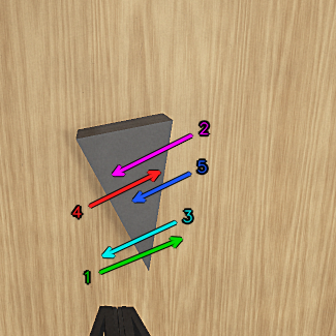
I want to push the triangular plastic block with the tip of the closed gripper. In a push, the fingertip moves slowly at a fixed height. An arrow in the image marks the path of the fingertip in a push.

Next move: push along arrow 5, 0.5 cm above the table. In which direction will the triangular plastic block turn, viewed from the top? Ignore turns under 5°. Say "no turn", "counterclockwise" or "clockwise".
clockwise

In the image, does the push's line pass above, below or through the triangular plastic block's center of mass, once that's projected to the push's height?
Below it

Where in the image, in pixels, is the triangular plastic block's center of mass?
[130, 172]

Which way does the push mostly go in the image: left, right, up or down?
left

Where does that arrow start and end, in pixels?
From [189, 173] to [134, 200]
